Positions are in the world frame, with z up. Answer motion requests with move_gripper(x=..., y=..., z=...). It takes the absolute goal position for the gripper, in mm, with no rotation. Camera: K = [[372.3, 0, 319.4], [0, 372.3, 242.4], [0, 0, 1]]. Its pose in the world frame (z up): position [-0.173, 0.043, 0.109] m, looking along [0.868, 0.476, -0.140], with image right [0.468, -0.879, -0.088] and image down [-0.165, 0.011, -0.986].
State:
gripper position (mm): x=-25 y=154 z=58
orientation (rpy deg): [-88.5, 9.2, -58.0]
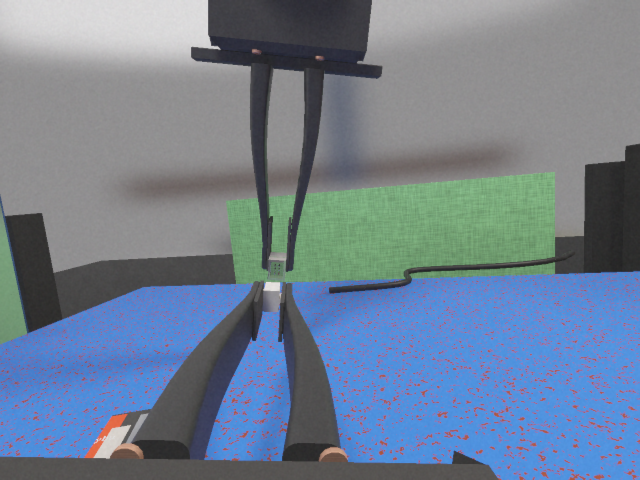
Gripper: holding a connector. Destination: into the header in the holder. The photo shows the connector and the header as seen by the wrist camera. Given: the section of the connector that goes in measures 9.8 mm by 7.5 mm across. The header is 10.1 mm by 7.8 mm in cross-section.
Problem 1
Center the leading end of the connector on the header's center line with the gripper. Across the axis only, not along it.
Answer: move_gripper(x=-25, y=153, z=62)

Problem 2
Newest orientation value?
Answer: [-88.5, 9.2, -58.0]
